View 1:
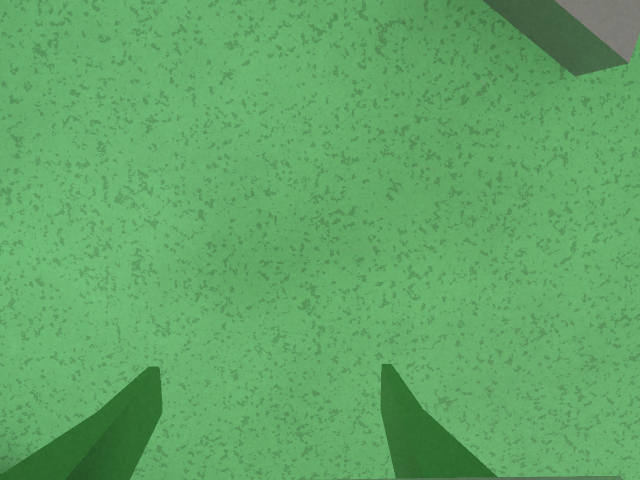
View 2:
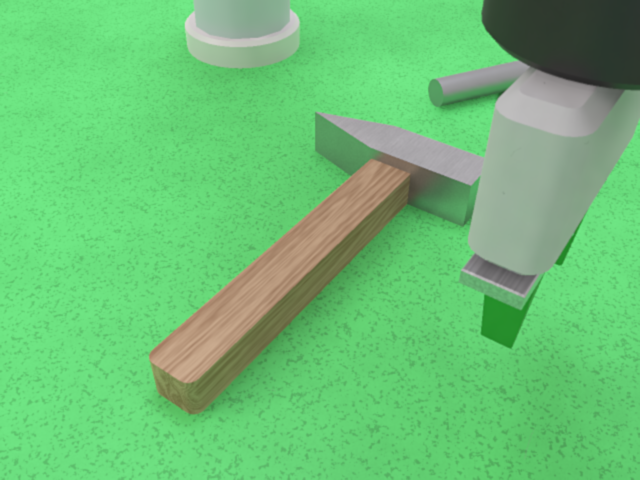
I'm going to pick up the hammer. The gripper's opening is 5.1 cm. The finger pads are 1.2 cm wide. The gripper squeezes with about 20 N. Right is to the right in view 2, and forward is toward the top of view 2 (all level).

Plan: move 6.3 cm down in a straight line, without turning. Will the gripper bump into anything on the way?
Yes
